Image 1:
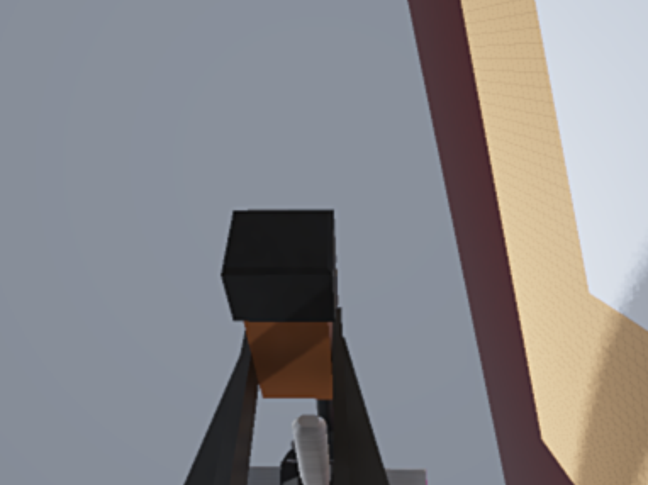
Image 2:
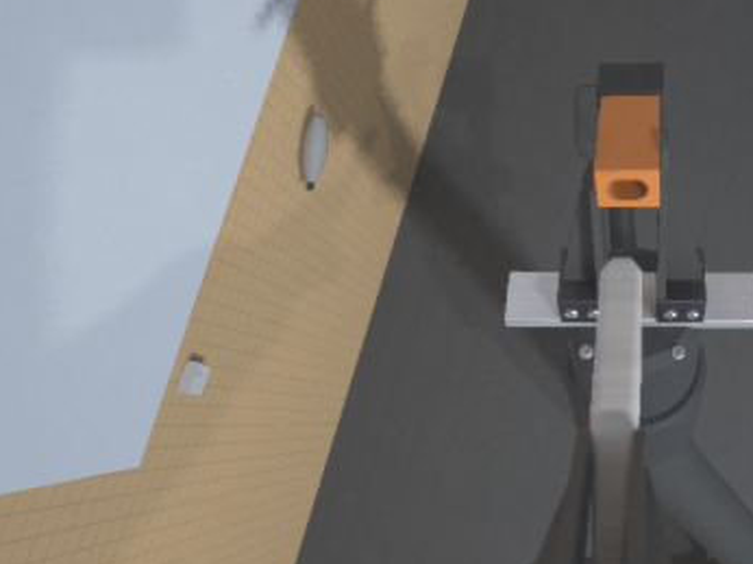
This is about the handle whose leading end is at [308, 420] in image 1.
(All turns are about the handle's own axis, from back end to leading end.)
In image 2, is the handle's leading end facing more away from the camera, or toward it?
Away
